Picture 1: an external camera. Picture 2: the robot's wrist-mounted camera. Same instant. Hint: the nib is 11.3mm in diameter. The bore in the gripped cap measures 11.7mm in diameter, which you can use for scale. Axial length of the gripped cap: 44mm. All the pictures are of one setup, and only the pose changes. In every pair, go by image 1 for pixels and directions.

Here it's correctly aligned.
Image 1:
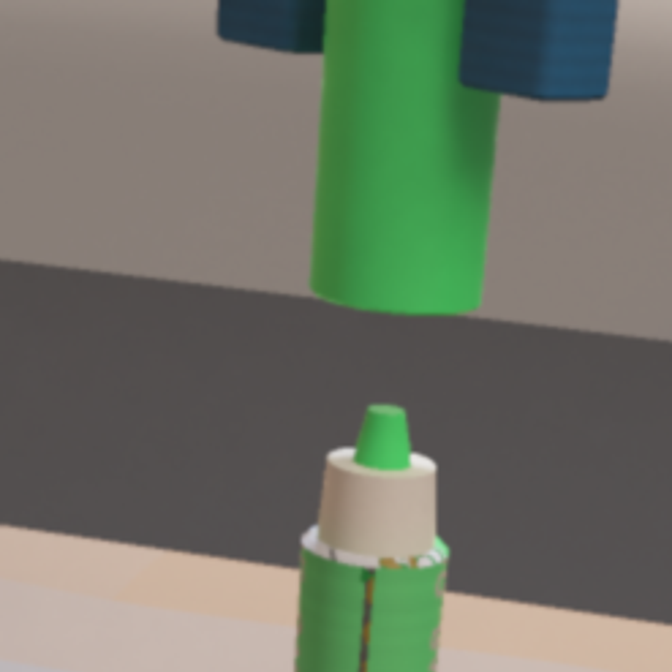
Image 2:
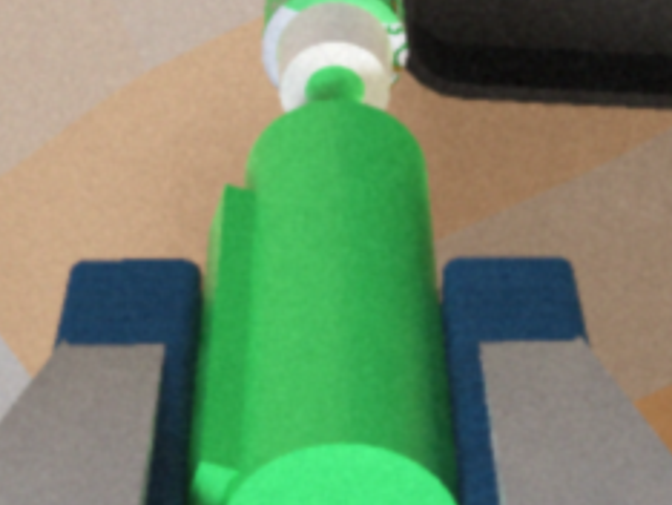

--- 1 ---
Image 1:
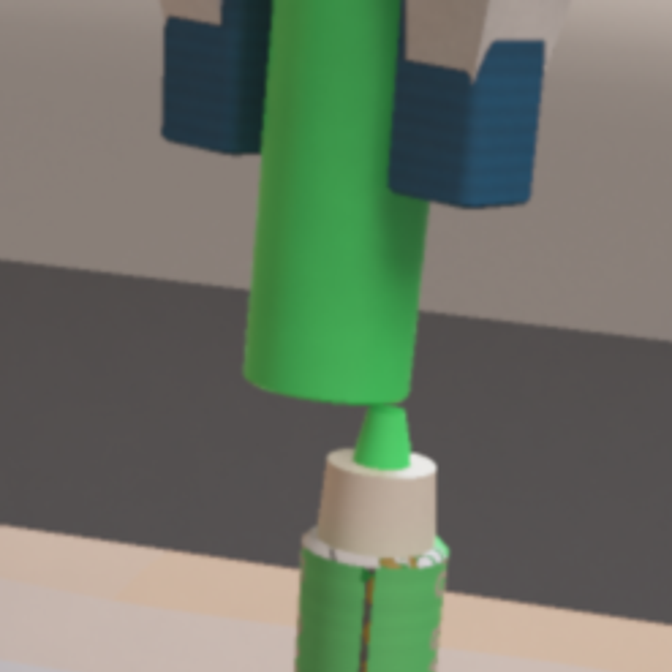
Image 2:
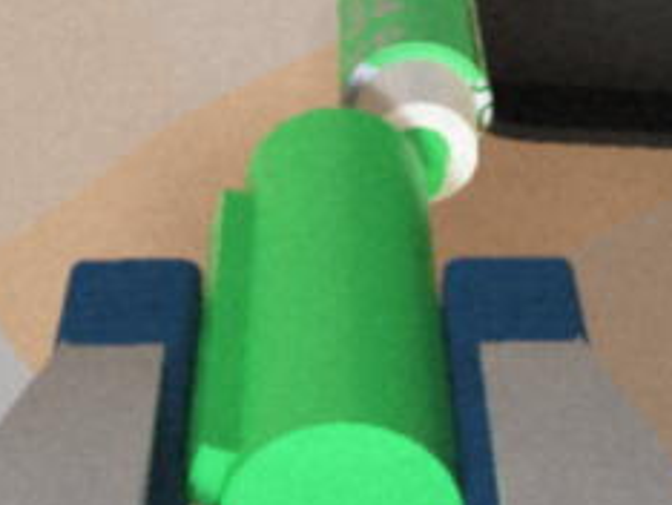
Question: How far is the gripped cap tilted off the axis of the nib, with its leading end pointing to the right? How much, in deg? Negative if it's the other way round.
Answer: -1.8

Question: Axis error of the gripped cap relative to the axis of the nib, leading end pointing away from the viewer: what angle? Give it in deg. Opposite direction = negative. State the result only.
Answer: -2.0

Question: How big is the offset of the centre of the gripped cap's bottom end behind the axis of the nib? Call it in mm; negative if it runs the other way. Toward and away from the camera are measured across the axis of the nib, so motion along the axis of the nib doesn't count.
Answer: 4.8
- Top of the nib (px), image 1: (386,409)
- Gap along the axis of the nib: 0.5 mm

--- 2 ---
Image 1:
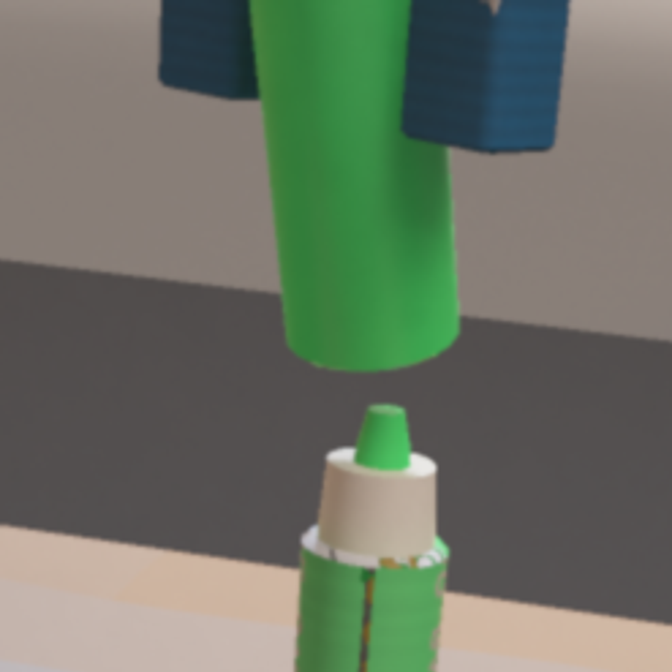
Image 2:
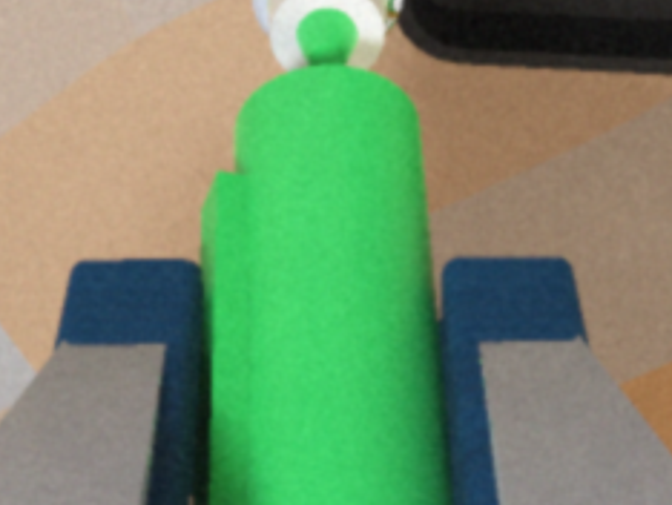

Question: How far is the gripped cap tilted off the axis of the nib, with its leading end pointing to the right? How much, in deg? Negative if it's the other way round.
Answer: 8.5

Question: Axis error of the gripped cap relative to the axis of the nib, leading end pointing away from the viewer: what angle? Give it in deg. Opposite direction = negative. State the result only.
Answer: 12.9

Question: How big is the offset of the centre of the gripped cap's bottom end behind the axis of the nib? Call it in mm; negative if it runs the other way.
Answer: -2.0
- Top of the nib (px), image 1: (386,409)
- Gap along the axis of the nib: 7.1 mm

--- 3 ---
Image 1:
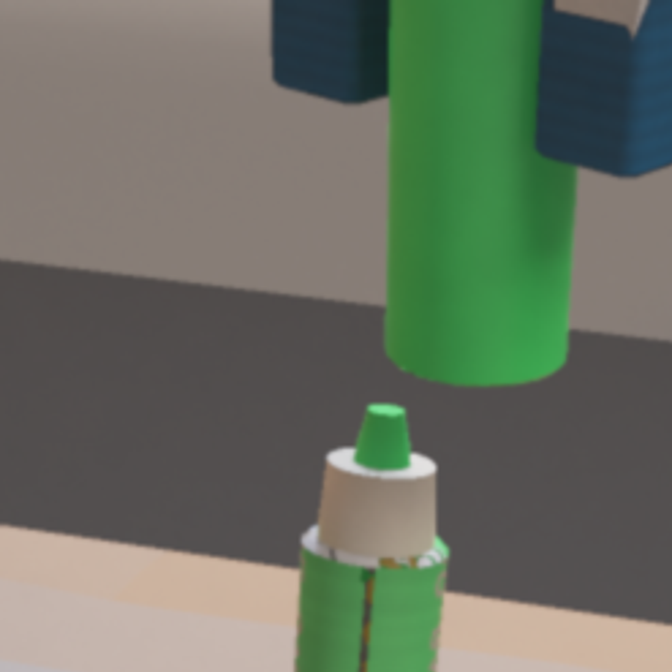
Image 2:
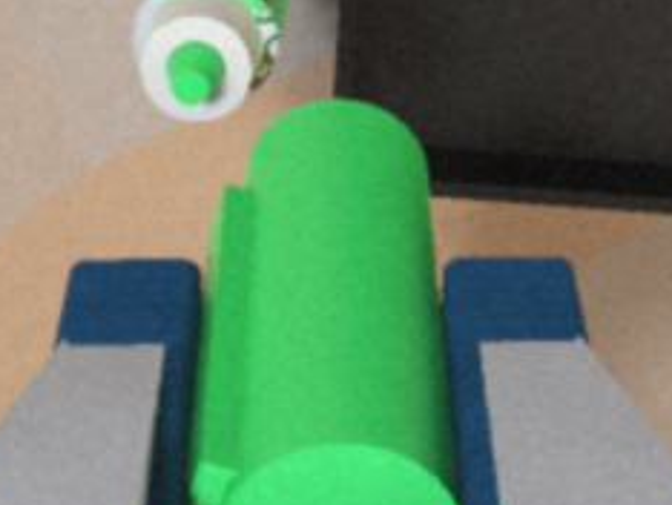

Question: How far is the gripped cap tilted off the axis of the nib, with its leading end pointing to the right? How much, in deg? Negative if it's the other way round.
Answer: 3.4

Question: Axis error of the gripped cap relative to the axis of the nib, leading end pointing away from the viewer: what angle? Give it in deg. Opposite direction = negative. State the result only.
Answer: 8.5

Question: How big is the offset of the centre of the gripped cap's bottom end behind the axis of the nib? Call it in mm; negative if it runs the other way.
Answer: -12.1
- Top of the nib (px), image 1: (386,409)
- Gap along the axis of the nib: 8.4 mm

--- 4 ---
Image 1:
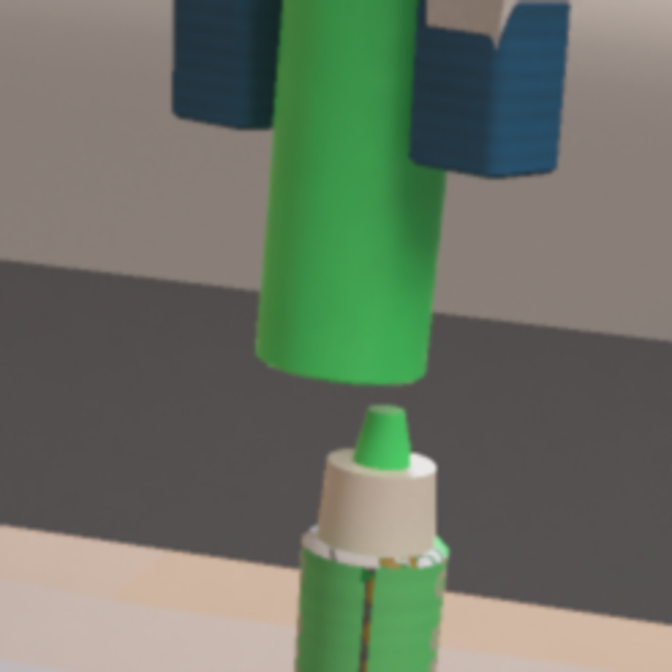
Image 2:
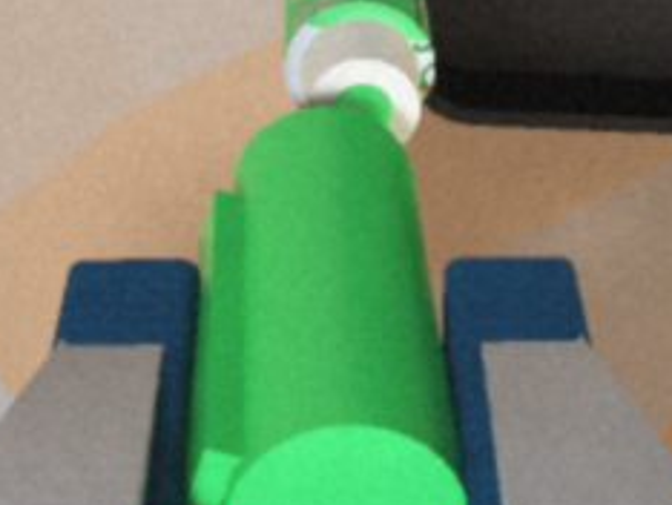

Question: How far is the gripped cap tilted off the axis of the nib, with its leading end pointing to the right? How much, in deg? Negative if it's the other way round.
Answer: -1.6

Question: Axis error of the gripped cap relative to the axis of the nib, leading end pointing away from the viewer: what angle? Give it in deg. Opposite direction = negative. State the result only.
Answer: -0.4

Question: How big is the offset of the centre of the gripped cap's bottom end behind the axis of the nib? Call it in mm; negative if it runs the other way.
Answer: 0.3
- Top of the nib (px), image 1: (386,409)
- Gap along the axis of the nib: 3.6 mm
